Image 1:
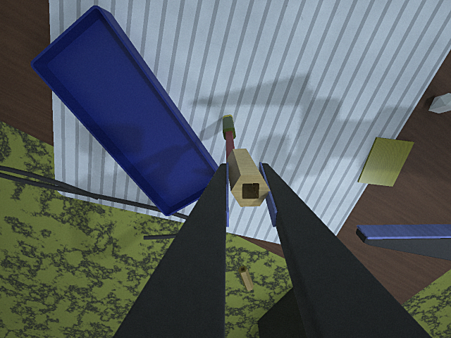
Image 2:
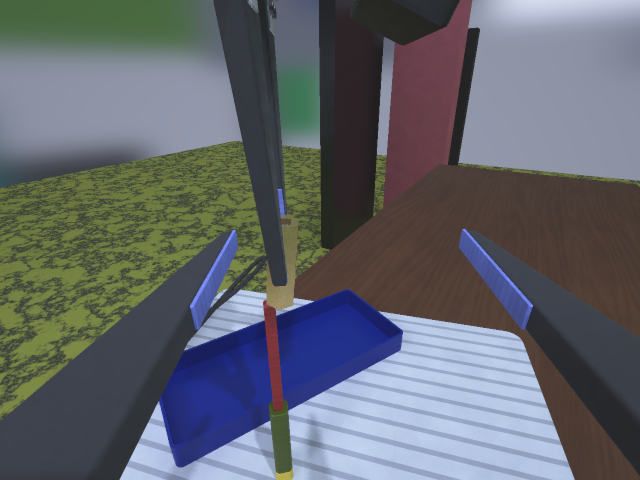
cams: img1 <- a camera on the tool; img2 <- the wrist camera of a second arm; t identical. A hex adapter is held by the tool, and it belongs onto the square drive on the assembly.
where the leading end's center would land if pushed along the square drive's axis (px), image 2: (280, 306)
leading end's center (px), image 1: (239, 159)
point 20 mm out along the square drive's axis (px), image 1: (233, 182)
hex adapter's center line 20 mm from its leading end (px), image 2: (281, 268)
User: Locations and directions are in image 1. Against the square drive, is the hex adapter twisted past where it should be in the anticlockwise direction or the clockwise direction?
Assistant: clockwise
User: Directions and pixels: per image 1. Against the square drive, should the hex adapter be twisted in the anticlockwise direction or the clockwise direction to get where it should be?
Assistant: anticlockwise
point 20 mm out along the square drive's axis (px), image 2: (266, 269)
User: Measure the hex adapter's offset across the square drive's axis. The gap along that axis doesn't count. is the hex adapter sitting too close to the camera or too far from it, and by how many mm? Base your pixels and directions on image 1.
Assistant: too close to the camera, 6 mm
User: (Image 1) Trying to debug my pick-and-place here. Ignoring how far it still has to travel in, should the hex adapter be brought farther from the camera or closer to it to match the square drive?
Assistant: Farther
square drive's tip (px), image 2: (268, 301)
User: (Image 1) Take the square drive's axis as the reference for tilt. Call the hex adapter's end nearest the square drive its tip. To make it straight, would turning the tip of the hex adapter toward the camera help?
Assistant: Yes
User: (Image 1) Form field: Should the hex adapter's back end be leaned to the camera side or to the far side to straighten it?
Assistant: The back end should be leaned 5° to the far side.
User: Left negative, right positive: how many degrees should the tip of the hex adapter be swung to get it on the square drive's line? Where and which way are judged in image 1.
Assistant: 3°
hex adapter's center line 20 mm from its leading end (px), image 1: (243, 170)
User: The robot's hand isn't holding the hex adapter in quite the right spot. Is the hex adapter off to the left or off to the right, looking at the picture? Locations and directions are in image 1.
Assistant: It's off to the right.
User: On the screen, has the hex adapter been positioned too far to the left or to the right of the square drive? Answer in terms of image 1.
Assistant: It has been positioned too far to the right.
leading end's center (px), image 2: (280, 300)
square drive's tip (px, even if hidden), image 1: (232, 168)
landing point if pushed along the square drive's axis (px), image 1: (239, 157)
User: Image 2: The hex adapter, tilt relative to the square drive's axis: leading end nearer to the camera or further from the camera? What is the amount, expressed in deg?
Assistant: 3° further
